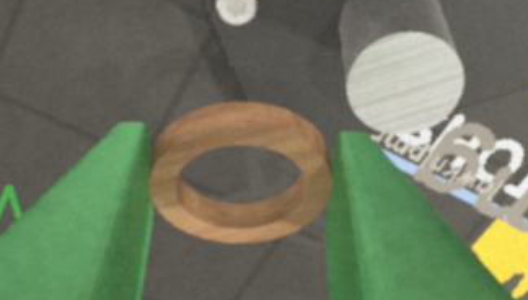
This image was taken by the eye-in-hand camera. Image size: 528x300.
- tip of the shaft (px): [404, 85]
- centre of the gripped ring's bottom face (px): [240, 163]
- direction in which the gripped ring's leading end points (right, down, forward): [0.01, -0.78, 0.63]
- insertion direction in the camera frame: [0.08, -0.57, 0.82]
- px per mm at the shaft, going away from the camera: 6.0
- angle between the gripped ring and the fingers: 11 deg
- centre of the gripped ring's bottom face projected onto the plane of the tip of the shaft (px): [245, 100]

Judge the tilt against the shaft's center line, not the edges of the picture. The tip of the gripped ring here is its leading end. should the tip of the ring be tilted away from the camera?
yes

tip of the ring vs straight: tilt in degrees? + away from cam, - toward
-16°

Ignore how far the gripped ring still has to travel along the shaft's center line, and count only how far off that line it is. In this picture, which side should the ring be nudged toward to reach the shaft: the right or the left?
It should be nudged toward the right.

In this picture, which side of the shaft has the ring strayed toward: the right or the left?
It has strayed toward the left.

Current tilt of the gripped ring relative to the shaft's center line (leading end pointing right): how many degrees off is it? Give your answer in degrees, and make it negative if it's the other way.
-1
